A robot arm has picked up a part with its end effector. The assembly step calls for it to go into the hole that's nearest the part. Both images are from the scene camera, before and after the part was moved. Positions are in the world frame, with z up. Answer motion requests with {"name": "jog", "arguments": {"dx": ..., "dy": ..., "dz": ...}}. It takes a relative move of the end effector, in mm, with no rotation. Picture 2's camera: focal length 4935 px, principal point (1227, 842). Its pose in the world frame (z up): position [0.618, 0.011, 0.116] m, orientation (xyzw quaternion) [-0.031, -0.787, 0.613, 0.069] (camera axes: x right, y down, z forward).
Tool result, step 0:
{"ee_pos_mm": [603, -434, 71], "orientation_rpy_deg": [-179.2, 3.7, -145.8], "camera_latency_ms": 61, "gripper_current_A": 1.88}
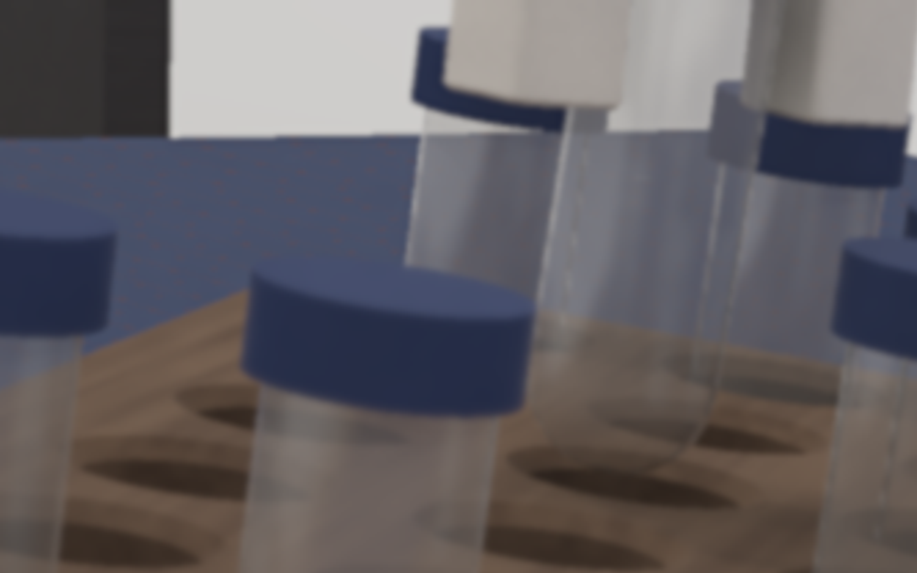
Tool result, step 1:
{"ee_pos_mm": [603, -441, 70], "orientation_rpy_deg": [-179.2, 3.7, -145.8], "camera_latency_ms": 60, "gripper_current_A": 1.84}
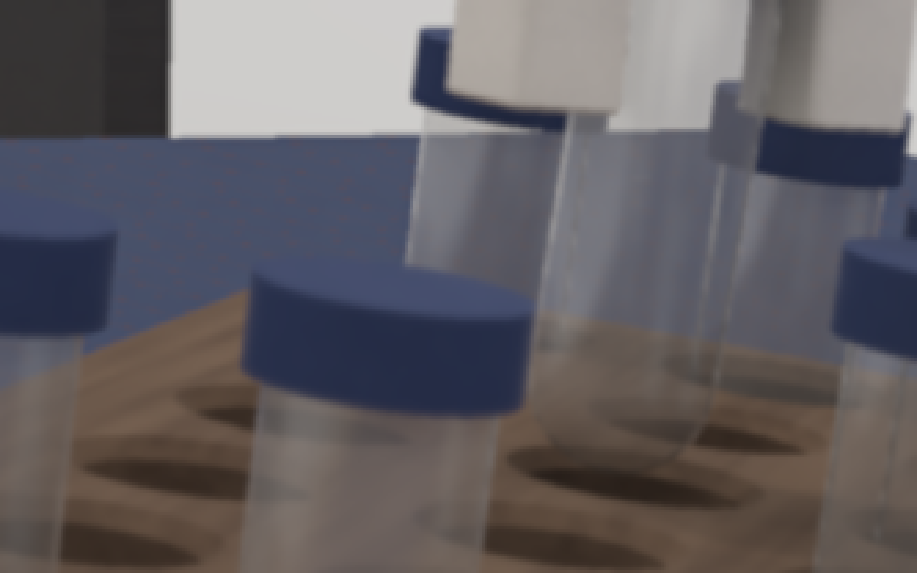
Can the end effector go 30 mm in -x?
{"name": "jog", "arguments": {"dx": -30, "dy": 0, "dz": 0}}
